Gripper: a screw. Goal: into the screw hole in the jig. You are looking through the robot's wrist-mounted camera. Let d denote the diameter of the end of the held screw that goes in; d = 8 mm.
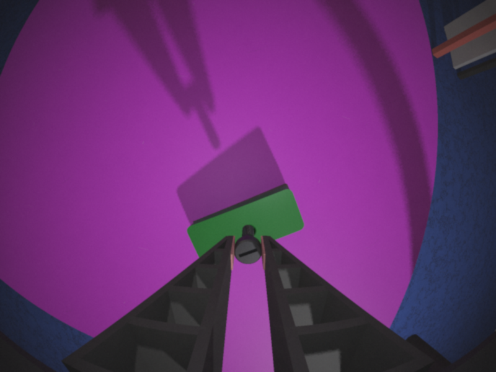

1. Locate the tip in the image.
[248, 229]
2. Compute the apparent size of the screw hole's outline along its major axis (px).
12 px
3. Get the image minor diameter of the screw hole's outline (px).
12 px
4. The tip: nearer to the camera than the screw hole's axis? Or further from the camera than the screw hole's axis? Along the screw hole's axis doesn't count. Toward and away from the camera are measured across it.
nearer
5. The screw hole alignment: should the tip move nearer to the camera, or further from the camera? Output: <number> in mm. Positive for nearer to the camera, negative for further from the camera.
-5.1
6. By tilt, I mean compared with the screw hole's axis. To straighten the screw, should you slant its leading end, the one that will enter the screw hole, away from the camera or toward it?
away
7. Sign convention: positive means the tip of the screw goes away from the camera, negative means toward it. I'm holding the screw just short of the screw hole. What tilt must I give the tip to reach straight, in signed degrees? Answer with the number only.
4
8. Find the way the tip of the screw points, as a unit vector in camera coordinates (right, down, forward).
[0.00, -0.18, 0.98]
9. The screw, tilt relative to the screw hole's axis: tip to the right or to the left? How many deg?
left, 5°
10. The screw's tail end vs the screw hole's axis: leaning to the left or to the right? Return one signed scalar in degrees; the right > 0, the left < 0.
5
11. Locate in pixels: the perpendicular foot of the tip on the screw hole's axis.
[248, 237]
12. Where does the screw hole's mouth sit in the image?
[249, 230]
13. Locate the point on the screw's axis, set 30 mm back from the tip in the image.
[248, 249]
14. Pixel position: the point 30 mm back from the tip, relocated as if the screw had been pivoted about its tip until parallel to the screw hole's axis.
[244, 245]
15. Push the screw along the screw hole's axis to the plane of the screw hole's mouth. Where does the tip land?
[249, 224]
